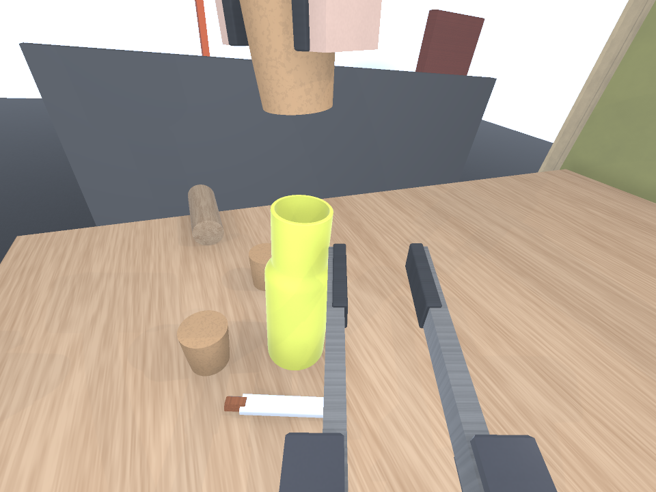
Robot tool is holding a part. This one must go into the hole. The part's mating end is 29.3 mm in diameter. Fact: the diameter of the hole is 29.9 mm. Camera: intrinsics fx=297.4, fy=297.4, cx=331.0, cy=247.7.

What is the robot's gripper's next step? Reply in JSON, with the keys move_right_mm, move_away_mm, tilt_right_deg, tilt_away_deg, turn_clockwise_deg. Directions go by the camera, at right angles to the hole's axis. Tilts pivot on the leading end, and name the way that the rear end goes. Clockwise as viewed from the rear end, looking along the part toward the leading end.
{"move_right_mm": 3.7, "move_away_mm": 18.3, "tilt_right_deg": 7, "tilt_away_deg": 1, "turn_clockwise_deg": 0}
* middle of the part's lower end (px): [298, 106]
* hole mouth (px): [302, 208]
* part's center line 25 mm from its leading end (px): [290, 25]
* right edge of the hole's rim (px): [329, 210]
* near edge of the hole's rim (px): [302, 222]
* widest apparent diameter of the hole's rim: 55 px
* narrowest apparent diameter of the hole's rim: 27 px
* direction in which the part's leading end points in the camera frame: [0.03, 0.79, 0.61]

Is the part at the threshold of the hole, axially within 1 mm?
no
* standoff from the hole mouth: 54.3 mm
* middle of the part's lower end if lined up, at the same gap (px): [307, 98]
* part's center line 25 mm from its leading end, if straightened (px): [300, 25]
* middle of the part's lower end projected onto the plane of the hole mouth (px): [294, 226]
